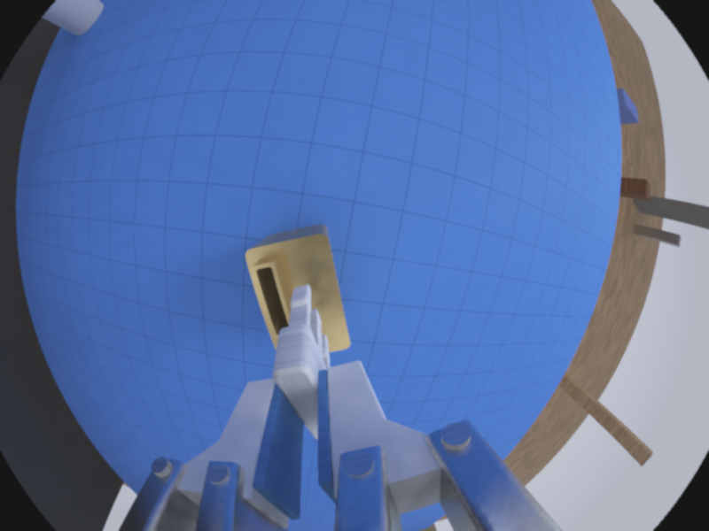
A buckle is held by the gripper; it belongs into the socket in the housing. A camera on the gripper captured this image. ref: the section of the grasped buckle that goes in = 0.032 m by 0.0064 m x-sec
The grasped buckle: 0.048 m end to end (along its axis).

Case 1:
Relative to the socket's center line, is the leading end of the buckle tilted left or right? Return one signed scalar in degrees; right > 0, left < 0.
-4
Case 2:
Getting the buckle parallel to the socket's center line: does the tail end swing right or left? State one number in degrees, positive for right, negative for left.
-4
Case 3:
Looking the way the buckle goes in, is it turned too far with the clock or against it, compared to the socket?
Against it
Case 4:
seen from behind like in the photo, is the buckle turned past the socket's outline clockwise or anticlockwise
anticlockwise
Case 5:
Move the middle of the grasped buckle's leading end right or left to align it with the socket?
Left
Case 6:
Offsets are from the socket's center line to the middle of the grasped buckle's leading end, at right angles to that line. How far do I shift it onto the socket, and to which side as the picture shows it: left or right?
17.1 mm to the left
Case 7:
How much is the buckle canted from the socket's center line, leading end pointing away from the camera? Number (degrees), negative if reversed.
-7
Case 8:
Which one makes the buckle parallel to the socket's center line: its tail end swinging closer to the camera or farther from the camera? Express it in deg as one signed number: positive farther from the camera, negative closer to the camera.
-7
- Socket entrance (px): (273,303)
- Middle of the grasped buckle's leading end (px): (311,315)
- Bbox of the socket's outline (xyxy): [255, 266, 291, 335]
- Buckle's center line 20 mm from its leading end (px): (311,347)
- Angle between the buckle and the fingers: 11°
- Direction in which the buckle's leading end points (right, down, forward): [-0.14, -0.38, 0.91]
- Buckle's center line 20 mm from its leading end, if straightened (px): (309,341)
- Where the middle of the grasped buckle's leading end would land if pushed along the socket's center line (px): (312,308)
